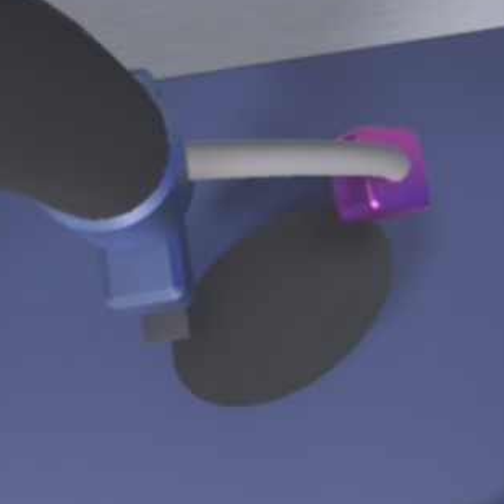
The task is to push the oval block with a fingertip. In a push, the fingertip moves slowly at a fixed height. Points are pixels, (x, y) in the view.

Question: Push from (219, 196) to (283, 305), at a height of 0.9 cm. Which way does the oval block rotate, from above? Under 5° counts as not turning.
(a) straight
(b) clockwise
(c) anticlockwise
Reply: a
